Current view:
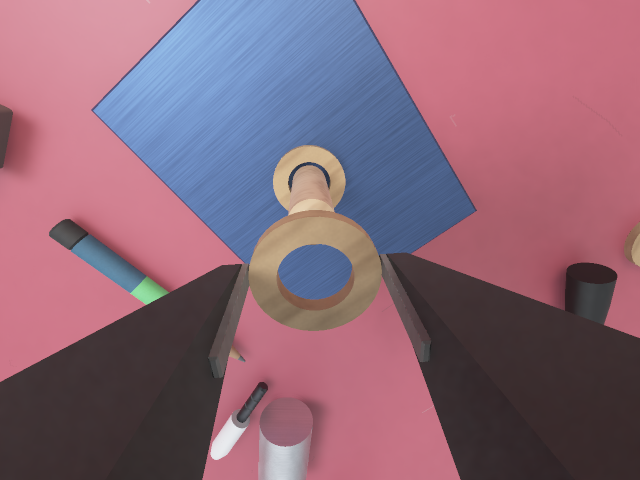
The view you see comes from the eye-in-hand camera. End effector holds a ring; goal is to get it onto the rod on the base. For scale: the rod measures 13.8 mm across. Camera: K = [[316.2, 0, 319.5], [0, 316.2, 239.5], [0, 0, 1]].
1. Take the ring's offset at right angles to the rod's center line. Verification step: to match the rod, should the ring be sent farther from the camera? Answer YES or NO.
NO
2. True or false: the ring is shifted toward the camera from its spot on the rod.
False
